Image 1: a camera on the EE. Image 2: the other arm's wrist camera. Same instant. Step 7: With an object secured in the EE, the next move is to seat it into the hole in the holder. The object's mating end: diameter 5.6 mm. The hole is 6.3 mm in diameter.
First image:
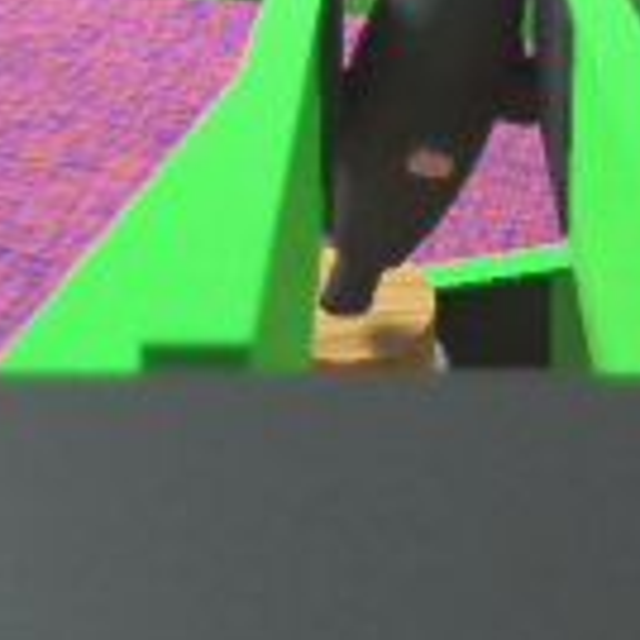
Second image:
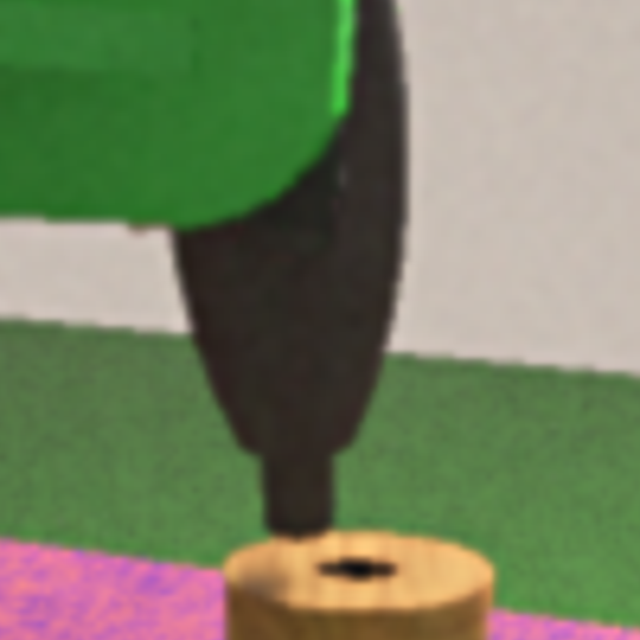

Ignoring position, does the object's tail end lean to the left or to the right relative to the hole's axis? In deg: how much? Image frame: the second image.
left, 2 degrees
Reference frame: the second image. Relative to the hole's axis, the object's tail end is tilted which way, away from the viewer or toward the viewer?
toward
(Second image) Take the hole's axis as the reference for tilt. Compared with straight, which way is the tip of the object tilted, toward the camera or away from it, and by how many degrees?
Away from the camera, 18°
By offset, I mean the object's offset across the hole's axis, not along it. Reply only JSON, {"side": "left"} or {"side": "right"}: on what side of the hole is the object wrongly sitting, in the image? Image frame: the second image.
{"side": "left"}
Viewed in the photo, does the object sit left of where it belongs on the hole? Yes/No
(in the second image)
Yes
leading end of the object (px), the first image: (346, 300)
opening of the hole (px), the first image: (346, 300)
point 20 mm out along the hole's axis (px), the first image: (342, 148)
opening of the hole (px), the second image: (357, 569)
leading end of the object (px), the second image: (299, 523)
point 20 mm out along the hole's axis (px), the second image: (362, 298)
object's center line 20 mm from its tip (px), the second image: (289, 274)
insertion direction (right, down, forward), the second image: [0.00, 0.95, 0.32]
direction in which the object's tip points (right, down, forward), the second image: [0.05, 0.80, 0.59]
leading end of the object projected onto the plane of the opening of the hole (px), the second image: (299, 566)
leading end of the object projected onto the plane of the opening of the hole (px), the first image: (346, 325)
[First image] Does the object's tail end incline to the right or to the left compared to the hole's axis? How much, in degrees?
right, 18 degrees
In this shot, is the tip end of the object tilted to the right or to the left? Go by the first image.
It's tilted to the left.
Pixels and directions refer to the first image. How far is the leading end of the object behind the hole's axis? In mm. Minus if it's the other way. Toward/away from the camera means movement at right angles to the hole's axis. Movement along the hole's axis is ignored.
-4.4
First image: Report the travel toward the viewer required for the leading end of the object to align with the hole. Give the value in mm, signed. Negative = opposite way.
-4.4
